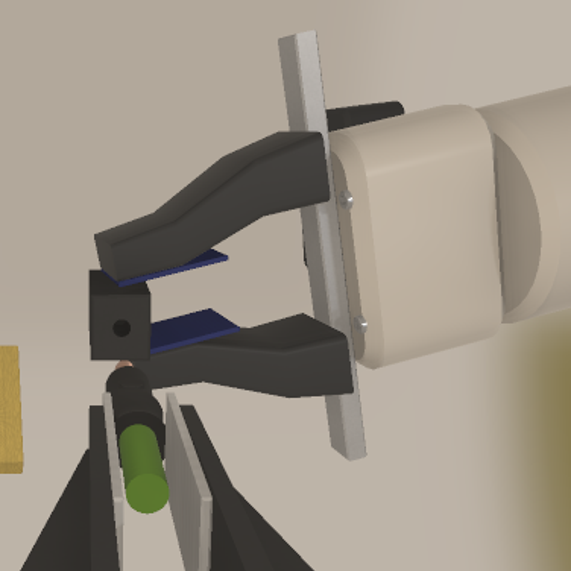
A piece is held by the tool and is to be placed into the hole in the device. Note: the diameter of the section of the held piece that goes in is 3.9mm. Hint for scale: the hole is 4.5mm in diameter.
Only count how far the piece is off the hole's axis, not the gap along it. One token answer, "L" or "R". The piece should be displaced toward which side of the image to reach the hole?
R

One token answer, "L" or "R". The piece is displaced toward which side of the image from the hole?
L

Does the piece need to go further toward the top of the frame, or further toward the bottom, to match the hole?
Further toward the top
